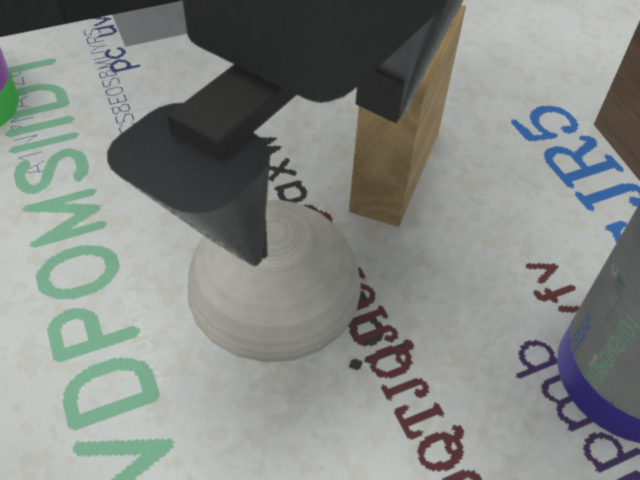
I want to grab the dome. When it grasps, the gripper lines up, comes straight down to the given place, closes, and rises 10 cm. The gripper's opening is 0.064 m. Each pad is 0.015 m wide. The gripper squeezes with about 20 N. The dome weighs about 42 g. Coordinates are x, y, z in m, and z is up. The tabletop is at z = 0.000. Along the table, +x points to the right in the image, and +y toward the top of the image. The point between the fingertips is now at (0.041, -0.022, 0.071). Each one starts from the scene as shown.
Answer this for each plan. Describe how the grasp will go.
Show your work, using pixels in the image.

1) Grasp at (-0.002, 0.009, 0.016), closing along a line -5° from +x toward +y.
Open fingertips: (113, 207) and (282, 221)
Their height above the table: 0.016 m
Way in: a finger hits the dome at (280, 211).
Answer: A finger hits the dome on the way in.

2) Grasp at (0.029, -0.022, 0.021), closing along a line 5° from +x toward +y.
Open fingertips: (184, 280) and (370, 271)
Their height above the table: 0.021 m
Way in: clear.
The fingers overlap it by 0.012 m from their tips.
They meet a corner or a slope.
That's too steep for friction to hold.
Answer: It slips out of the fingers as they lift.
